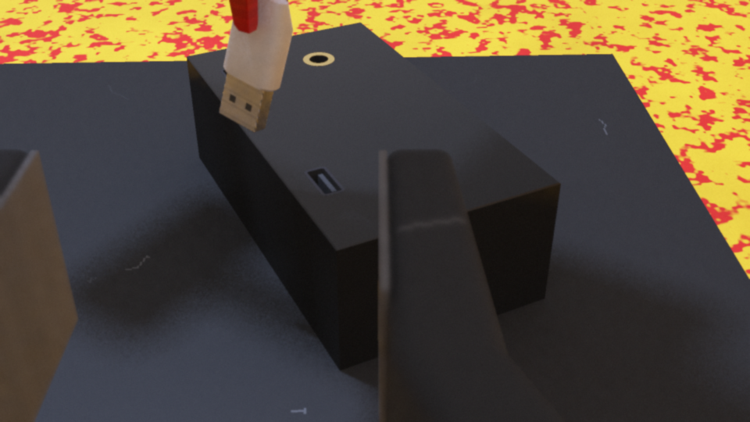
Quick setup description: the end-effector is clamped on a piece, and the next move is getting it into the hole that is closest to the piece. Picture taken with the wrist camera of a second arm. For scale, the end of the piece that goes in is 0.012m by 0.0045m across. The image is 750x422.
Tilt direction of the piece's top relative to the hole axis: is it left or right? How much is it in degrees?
16° right
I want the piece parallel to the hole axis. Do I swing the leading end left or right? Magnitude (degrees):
16° right
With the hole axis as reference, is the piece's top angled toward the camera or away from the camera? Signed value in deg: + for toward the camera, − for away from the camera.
-3
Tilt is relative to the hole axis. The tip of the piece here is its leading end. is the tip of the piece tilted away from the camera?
no
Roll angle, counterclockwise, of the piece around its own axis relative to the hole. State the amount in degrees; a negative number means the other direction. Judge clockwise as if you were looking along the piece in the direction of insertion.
30
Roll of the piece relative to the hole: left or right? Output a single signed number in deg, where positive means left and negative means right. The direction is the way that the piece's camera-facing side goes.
-30
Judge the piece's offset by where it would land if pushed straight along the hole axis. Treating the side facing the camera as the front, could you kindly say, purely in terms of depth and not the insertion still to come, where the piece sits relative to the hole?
In front of it
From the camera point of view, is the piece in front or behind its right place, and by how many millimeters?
In front, 1.7 mm
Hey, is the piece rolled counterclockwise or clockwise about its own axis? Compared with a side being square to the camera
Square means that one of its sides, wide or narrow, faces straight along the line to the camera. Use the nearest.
Clockwise
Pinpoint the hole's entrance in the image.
(324, 181)
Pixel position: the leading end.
(241, 121)
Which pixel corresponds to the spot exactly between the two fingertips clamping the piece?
(261, 22)
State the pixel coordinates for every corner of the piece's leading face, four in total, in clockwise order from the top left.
(218, 113), (229, 109), (265, 129), (254, 133)
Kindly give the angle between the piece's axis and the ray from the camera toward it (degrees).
65
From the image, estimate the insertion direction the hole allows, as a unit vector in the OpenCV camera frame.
[0.00, 0.82, 0.57]
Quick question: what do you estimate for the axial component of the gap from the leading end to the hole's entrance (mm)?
20.7
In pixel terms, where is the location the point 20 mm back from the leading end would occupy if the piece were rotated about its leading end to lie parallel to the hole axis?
(235, 48)
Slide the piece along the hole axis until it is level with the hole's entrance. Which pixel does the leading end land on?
(248, 189)
